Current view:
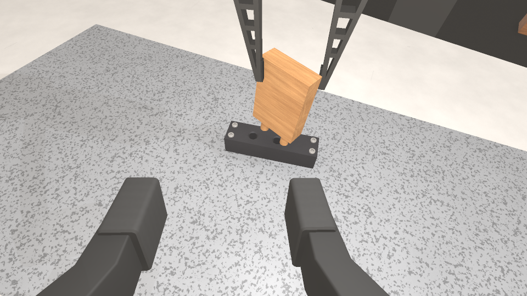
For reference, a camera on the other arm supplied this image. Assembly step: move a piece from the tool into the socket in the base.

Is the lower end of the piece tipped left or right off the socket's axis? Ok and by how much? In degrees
4 deg left

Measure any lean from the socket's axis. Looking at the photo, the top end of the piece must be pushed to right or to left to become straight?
left

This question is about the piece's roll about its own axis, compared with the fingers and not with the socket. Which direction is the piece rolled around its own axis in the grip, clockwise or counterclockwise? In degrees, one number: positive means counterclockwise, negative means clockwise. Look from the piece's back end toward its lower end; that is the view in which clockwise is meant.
-29

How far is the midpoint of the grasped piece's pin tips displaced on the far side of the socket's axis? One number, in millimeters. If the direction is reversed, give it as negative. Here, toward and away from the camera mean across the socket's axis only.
-2.7

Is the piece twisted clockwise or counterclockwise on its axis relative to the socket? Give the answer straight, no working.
Clockwise

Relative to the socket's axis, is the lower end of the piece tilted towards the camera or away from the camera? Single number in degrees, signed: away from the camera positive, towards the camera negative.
+1

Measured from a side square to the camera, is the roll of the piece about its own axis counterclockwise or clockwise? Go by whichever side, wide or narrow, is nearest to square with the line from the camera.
Clockwise
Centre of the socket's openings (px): (265, 137)
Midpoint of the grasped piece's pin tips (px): (273, 135)
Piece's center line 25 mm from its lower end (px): (278, 117)
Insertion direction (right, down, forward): [-0.05, 0.61, 0.79]
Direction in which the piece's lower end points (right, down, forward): [-0.12, 0.59, 0.80]
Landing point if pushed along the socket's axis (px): (273, 140)
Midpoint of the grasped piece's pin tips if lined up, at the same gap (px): (265, 132)
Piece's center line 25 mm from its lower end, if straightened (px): (276, 117)
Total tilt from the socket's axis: 4 deg
